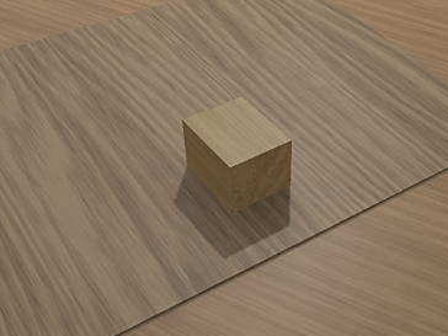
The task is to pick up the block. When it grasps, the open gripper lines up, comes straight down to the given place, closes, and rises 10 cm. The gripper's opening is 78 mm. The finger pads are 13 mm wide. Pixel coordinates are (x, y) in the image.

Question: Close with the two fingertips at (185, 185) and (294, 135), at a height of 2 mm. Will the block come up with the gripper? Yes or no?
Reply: Yes
